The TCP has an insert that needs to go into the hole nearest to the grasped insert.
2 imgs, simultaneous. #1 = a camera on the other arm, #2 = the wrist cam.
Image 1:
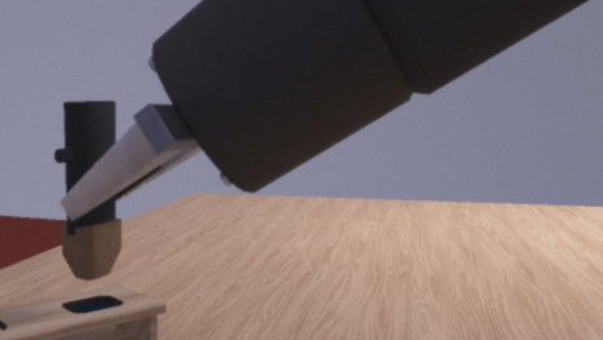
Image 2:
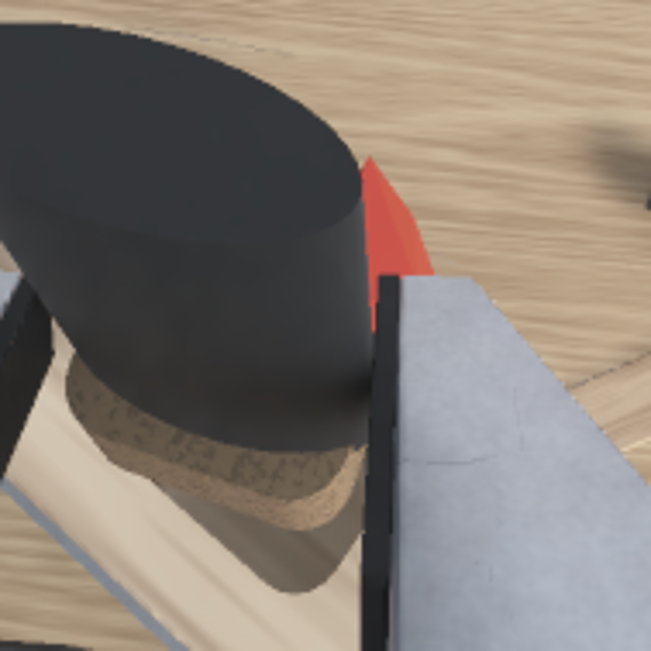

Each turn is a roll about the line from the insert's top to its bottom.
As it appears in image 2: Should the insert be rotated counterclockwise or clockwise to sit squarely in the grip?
Counterclockwise

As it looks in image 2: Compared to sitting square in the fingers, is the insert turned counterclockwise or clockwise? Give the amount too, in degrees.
Clockwise, 17°

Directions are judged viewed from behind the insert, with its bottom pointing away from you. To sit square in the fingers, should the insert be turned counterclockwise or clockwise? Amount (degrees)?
Counterclockwise, 17°

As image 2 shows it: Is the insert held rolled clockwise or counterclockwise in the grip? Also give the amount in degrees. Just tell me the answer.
Clockwise, 17°
